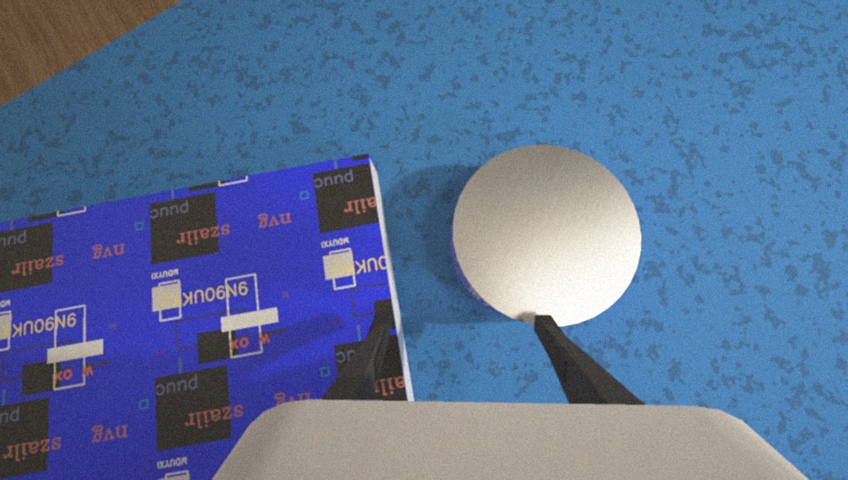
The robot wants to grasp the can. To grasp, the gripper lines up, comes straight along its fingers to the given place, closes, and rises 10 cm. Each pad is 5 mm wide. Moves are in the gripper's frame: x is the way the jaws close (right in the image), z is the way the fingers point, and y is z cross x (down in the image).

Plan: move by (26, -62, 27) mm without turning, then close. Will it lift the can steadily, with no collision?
No

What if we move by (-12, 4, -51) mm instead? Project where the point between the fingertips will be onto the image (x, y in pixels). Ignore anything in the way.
(431, 427)

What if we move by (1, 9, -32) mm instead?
(470, 394)
